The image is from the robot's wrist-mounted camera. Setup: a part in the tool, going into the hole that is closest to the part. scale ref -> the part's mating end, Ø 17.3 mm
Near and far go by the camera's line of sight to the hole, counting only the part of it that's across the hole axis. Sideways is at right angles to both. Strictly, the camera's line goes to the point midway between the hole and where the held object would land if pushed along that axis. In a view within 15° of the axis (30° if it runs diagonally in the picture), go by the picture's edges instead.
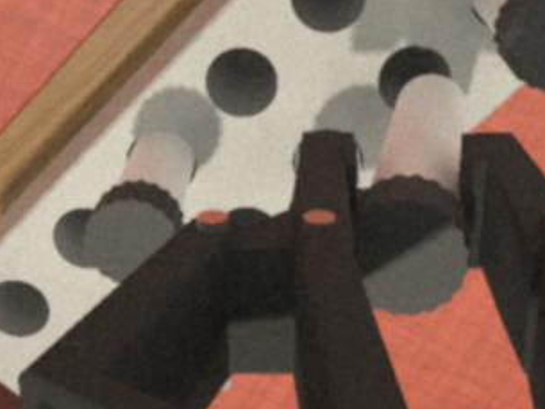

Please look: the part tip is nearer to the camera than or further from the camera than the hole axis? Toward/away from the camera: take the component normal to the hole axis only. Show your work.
Tip at [431, 106], hole at [414, 81]
Gap along the axis ≈ 11.0 mm
Pushed straight in, it lands at [426, 93]
Its miss has a component of 16.0 px further from the camera
Scale that way ≈ 3.64 px/mm
Offset = 16.0 / 3.64 = 4.4 mm
Answer: Further
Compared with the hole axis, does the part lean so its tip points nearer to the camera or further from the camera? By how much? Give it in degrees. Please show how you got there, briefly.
Tip at [431, 106]
50 mm back along its center line: [418, 178]
If it were straight, that would be at [463, 184]
The difference has a component of 20.7 px nearer to the camera
At about 4.55 px/mm, that's 20.7 / 4.55 = 4.5 mm
Its rear end leans asin(4.5 / 50) = 5° that way, so its tip points further from the camera
Answer: 5° further
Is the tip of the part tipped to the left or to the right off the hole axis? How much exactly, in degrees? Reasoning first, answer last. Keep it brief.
Tip at [431, 106]
50 mm back along its center line: [418, 178]
If it were straight, that would be at [463, 184]
The difference has a component of 40.0 px to the left
At about 5.03 px/mm, that's 40.0 / 5.03 = 8.0 mm
Its rear end leans asin(8.0 / 50) = 9° that way, so its tip points to the right
Answer: 9° right
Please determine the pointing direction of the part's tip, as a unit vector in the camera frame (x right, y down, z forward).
[0.20, -0.35, 0.92]
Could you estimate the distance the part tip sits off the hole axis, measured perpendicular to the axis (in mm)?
4.7
